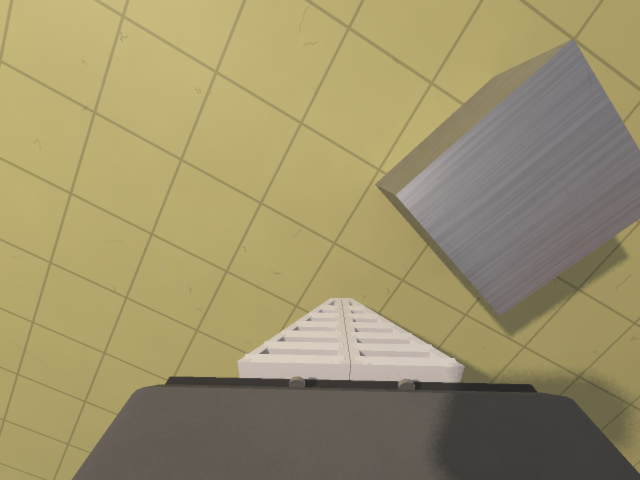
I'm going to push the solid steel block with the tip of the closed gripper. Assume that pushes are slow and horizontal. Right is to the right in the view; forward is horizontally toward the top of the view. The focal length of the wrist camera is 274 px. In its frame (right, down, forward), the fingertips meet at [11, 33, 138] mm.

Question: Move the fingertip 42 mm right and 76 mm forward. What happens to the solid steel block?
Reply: It slides, and turns clockwise by about 30° (seen from above).
